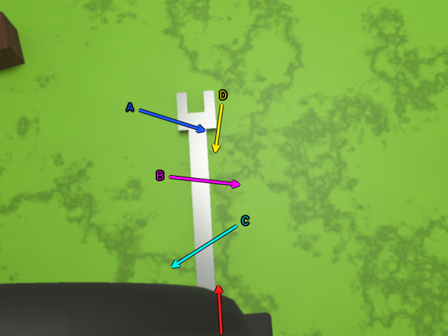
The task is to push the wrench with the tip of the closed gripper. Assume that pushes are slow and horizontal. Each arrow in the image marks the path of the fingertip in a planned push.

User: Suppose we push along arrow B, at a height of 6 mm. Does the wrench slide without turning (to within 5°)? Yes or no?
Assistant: No
